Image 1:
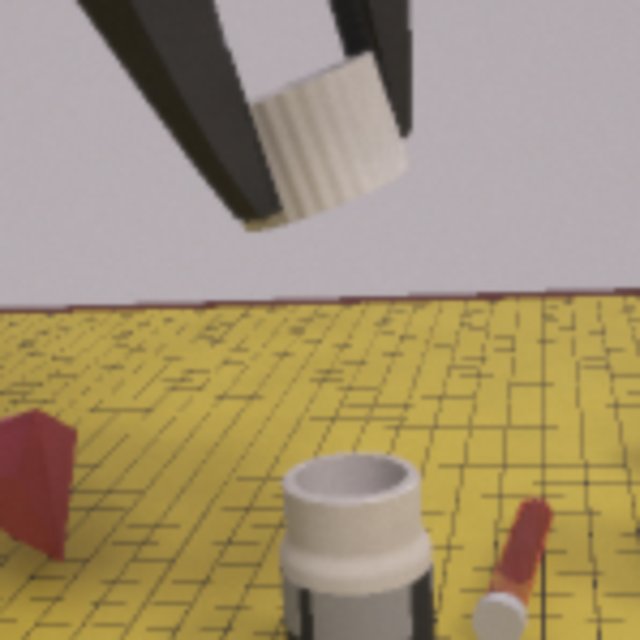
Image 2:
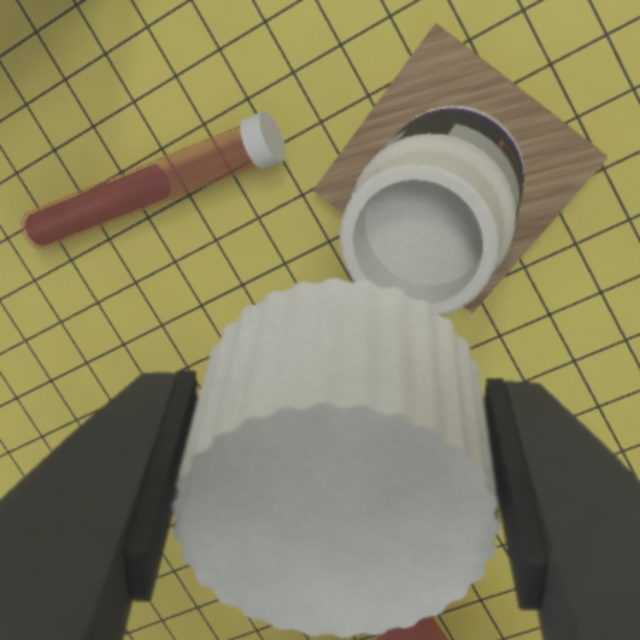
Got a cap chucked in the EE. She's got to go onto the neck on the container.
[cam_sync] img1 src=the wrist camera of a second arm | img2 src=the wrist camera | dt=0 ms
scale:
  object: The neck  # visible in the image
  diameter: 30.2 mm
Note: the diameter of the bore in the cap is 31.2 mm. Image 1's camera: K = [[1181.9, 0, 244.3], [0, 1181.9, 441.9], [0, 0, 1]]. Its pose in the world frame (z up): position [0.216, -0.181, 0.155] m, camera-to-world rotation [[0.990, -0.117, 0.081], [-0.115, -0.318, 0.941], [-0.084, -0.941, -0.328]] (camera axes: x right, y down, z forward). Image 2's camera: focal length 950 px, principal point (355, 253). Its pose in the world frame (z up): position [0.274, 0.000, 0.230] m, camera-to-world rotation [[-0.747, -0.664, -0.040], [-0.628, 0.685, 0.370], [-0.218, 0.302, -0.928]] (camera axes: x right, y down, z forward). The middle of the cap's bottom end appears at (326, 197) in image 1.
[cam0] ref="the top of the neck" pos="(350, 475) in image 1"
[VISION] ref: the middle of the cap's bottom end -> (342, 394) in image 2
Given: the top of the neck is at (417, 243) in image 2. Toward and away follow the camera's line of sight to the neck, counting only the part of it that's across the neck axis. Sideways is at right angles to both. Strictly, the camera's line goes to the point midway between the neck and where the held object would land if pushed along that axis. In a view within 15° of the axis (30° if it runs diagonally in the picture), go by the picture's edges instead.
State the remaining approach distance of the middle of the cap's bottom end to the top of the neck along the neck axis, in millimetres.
60 mm

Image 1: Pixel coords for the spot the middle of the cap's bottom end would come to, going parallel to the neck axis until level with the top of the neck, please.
(343, 473)

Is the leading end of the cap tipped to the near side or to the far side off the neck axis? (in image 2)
Near side

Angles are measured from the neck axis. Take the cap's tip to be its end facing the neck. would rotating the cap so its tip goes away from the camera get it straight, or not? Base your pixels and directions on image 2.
yes

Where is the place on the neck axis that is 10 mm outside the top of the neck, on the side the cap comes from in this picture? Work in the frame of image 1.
(348, 432)

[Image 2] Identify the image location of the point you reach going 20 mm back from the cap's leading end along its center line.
(336, 509)

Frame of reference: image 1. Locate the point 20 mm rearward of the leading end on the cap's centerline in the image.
(291, 102)

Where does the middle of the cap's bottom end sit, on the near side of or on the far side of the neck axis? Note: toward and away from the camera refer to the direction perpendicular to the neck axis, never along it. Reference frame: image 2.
Far side

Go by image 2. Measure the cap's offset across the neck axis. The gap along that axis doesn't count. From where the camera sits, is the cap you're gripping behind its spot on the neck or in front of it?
Behind

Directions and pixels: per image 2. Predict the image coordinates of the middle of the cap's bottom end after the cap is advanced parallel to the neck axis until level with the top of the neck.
(416, 254)

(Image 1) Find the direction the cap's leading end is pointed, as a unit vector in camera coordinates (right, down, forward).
[0.37, 0.88, 0.29]

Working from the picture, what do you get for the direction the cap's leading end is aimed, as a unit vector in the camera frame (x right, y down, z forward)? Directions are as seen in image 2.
[0.02, -0.51, 0.86]

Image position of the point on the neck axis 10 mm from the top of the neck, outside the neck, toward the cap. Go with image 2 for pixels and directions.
(408, 260)
